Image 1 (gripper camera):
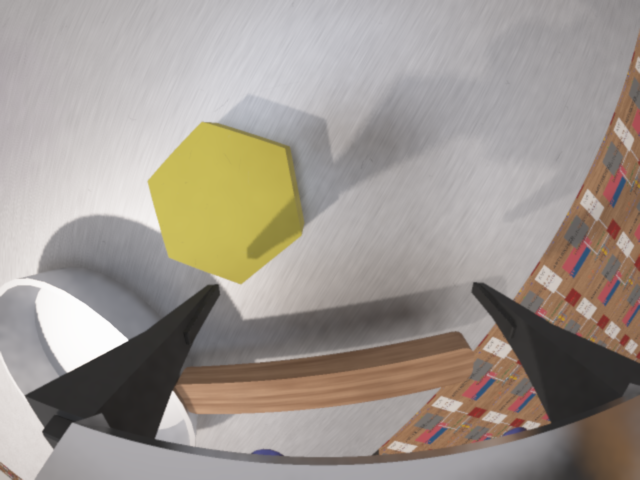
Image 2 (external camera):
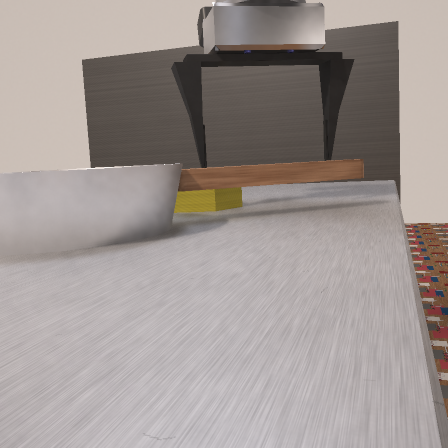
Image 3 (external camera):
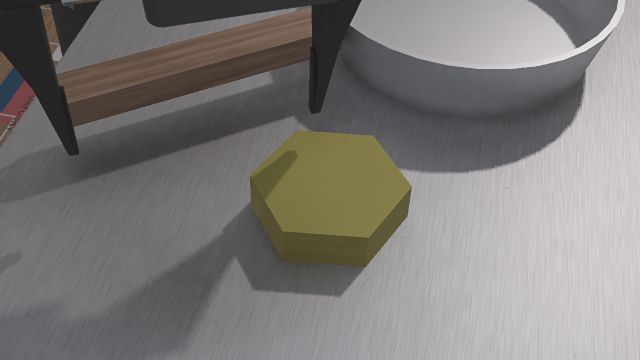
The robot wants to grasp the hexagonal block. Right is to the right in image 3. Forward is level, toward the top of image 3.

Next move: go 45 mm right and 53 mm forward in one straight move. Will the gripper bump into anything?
Yes.
